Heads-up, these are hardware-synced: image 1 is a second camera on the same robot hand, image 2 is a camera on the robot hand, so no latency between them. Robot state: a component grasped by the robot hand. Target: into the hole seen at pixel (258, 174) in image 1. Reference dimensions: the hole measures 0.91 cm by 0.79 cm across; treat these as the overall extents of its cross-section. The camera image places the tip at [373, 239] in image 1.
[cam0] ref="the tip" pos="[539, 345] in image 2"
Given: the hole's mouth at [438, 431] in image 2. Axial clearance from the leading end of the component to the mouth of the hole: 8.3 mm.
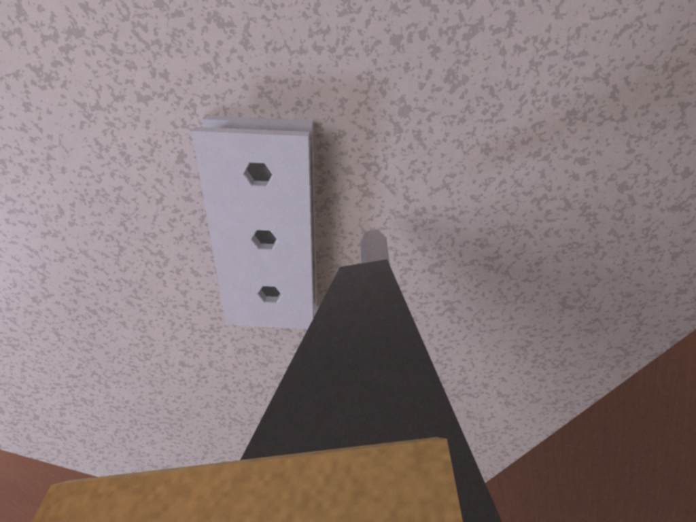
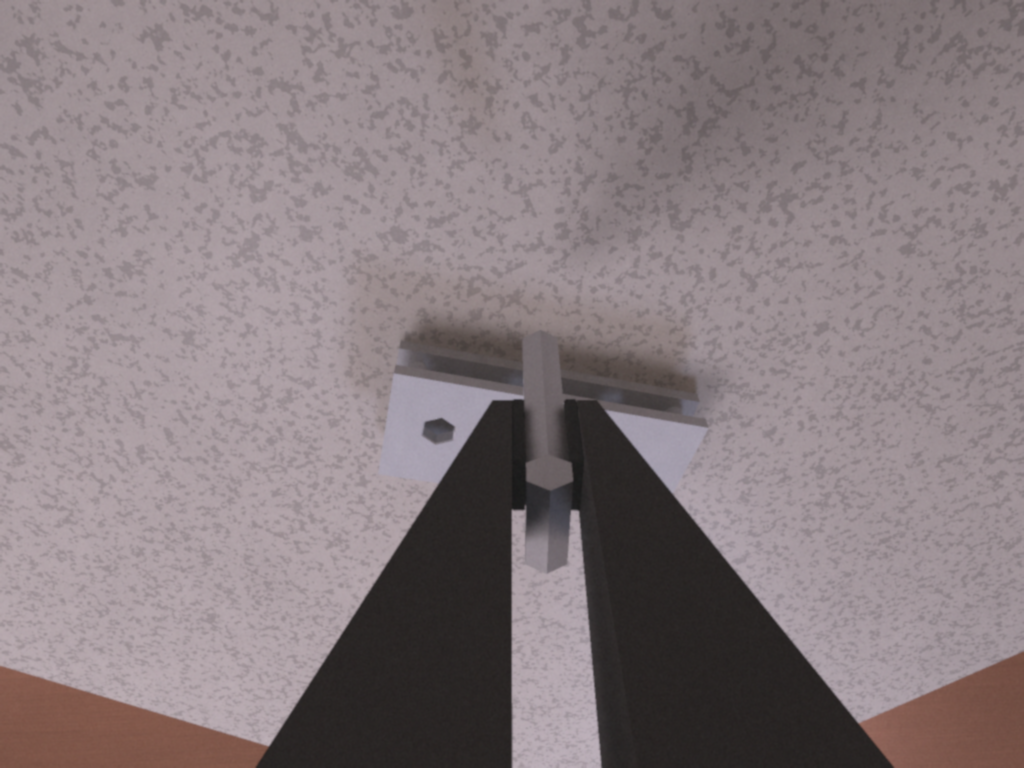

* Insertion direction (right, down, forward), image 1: [0.05, -0.59, 0.80]
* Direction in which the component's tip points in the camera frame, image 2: [0.00, -0.58, 0.81]
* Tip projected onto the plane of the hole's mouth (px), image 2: [538, 323]

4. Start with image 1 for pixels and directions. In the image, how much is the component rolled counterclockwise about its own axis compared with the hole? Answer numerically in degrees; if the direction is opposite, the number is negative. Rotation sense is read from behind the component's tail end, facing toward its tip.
+12.9

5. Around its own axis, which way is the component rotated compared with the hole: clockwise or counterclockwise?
Counterclockwise

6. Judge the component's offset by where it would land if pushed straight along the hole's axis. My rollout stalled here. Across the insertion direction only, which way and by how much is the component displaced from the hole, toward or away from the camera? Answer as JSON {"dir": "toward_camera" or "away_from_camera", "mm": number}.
{"dir": "away_from_camera", "mm": 9.2}

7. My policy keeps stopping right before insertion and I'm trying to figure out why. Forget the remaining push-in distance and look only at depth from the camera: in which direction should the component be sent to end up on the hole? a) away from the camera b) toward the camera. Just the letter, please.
b
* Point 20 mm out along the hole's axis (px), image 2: [432, 489]

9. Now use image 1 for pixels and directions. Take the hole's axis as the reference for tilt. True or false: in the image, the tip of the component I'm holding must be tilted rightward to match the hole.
True

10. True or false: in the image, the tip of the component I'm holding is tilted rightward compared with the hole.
False
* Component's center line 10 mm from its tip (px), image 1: [374, 257]
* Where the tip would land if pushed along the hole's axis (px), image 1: [373, 225]
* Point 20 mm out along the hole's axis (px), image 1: [243, 206]
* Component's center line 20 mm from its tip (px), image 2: [542, 400]
